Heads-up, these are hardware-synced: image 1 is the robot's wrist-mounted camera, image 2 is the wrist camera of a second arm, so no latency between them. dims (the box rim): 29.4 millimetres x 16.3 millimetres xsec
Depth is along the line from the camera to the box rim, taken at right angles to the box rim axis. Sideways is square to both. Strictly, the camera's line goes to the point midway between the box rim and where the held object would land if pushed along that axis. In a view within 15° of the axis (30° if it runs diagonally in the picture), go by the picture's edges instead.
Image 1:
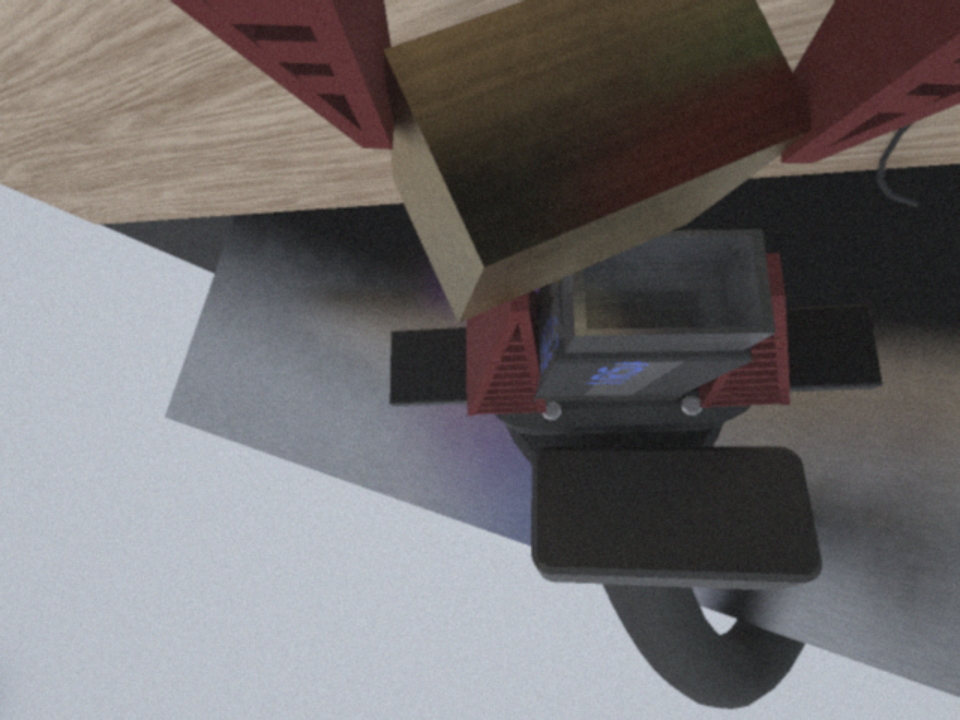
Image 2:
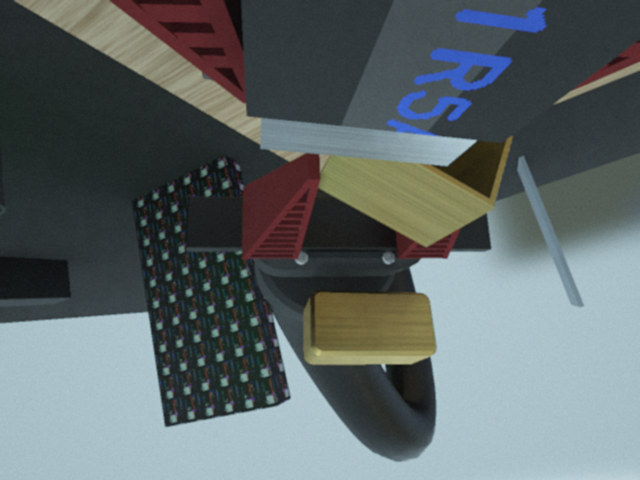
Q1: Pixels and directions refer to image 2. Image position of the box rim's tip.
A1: [357, 109]
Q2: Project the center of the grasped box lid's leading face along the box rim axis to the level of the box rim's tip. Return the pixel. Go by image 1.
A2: [533, 246]
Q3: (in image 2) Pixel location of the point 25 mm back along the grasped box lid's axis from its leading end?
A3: [385, 184]
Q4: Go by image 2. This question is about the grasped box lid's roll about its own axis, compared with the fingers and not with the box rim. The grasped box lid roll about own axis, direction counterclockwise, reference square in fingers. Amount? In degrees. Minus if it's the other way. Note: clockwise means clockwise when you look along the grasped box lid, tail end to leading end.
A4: +27
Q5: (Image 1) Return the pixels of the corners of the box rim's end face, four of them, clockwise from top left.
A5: [569, 232], [762, 229], [775, 332], [575, 335]
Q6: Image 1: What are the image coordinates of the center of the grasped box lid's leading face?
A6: [542, 203]
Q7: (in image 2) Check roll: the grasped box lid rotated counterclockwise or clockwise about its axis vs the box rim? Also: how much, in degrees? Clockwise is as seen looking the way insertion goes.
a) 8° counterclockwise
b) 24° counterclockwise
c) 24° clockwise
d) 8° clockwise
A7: b
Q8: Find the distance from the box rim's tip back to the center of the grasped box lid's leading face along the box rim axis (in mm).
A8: 13.9 mm
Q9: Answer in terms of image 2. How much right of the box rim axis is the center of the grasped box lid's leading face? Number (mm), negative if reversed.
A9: +13.8
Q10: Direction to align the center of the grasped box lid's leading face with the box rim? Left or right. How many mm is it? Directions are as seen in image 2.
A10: left, 13.8 mm
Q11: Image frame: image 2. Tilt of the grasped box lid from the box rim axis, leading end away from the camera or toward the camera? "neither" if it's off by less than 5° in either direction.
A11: away
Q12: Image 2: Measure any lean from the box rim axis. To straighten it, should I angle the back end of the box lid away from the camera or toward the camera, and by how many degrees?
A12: Away from the camera, 9 degrees
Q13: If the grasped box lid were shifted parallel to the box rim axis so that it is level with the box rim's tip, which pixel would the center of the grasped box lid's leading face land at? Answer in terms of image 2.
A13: [474, 91]
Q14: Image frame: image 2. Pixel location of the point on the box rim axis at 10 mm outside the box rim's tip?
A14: [343, 139]
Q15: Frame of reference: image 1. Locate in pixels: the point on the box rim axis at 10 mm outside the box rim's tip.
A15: [694, 255]
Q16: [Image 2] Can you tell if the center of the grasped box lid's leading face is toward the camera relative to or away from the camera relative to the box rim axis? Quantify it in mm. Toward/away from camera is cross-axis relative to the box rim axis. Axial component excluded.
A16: away, 16.0 mm
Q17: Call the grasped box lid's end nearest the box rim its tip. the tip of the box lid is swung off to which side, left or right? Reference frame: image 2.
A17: right
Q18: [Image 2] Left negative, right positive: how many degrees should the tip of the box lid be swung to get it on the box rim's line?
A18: -2°
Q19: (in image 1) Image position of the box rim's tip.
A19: [670, 281]
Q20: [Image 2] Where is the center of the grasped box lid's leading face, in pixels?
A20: [437, 131]
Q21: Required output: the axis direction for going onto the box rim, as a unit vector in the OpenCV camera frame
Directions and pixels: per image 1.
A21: [0.00, 0.22, 0.98]
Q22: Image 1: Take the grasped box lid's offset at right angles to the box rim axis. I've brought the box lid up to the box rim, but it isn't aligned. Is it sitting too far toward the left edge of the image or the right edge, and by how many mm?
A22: The left edge, 20.6 mm
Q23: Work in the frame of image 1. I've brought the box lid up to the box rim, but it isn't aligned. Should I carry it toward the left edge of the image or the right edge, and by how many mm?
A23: The right edge, 20.6 mm
